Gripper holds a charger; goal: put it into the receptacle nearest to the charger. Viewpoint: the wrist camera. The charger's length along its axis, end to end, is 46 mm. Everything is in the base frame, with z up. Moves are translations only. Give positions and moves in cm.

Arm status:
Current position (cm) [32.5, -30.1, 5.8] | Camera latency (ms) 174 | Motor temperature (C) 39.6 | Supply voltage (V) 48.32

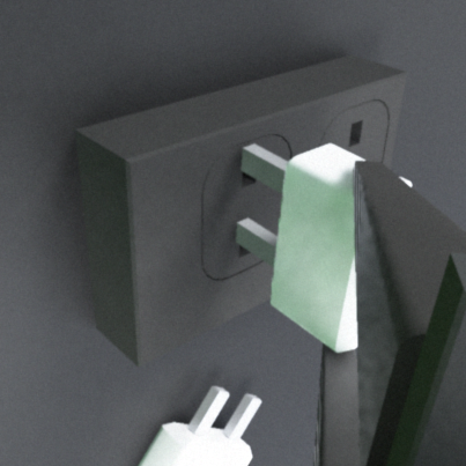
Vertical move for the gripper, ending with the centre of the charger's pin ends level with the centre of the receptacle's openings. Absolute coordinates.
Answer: [32.5, -30.1, 5.7]
